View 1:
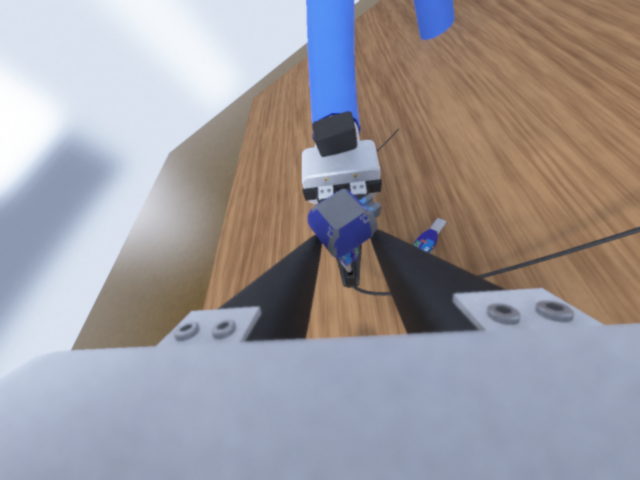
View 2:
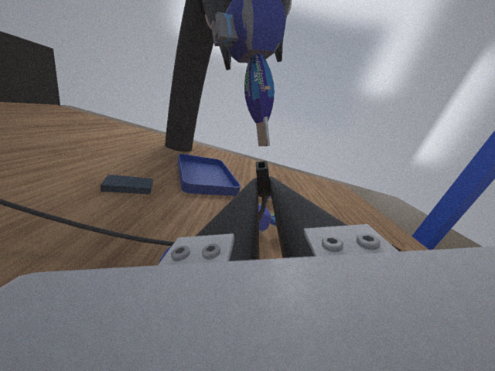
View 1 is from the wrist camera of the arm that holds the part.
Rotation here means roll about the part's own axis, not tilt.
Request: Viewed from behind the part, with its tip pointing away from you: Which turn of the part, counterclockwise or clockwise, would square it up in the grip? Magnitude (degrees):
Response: Clockwise, 31.5°
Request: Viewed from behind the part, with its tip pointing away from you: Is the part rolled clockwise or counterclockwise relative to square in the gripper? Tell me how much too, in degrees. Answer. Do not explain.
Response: Counterclockwise, 31.5°
